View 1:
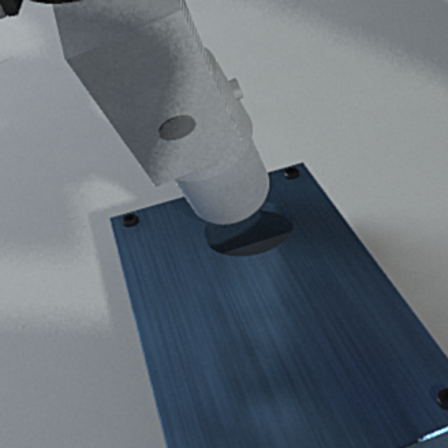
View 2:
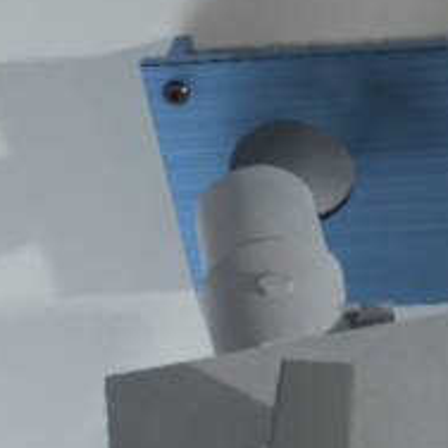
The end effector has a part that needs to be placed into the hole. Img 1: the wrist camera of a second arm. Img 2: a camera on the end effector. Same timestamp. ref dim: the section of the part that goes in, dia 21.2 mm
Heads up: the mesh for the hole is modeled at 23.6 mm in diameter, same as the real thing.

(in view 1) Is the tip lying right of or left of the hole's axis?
left
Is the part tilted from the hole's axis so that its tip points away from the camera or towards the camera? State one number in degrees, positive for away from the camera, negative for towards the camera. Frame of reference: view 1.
+16
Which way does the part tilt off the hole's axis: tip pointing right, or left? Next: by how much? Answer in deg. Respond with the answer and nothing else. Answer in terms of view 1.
right, 10°
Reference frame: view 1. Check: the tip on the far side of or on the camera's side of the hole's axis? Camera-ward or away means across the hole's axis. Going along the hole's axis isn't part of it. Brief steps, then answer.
View 1: tip at [231, 192], hole at [248, 227]
View 2: tip at [253, 206], hole at [291, 175]
Let g be the gap along the axis, d the offset away from view 1's camera, and s the offset to the right in view 1
s ≈ -2.4 mm
In view 1 it looks 9.8 mm out along the axis: 0.81 g + 0.58 d + 0.01 s = 9.8
In view 2 it looks -5.8 mm across the axis (right is positive): -0.99 d - 0.12 s = -5.8
Solving: g = 7.7 mm, d = 6.1 mm
Final answer: far side
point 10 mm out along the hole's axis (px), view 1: [241, 195]
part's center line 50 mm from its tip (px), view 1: [139, 24]
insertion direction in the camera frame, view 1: [0.08, 0.69, 0.72]
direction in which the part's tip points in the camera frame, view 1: [0.19, 0.42, 0.89]
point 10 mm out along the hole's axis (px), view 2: [286, 205]
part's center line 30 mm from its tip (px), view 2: [282, 338]
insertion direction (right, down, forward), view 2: [0.00, -0.59, 0.80]
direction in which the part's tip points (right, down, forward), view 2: [-0.25, -0.73, 0.64]
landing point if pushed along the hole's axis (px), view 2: [258, 183]
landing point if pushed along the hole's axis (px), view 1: [236, 216]
